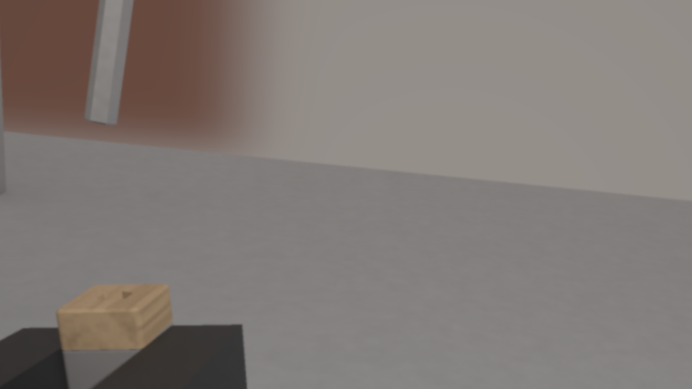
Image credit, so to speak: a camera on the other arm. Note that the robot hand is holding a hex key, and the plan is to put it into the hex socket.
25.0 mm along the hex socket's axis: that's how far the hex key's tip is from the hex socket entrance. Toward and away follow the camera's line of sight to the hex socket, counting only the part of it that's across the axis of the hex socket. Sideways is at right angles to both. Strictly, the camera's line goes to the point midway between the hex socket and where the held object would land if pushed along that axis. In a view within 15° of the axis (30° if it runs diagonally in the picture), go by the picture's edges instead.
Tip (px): (100, 122)
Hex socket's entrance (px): (114, 295)
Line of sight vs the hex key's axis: 83°
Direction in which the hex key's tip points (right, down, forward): [-0.22, 0.95, 0.20]
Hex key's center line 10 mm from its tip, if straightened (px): (90, 46)
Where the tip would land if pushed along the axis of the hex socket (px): (124, 296)

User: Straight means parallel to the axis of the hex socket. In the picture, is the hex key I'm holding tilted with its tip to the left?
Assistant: Yes

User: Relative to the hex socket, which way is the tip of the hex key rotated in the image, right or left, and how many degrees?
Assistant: Left, 14 degrees

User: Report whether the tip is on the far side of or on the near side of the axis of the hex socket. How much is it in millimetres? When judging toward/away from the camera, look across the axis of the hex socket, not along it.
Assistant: 1.2 mm to the near side

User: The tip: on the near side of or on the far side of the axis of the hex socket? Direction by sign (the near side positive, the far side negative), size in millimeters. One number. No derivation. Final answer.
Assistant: 1.2

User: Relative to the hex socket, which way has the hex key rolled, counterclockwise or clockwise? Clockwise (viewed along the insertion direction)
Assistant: Clockwise
